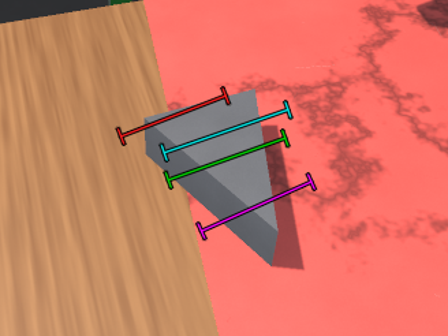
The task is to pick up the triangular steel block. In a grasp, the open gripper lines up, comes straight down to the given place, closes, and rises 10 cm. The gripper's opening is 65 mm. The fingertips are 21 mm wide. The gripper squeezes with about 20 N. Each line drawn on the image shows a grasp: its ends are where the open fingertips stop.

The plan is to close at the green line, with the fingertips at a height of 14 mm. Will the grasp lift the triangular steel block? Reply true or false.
true
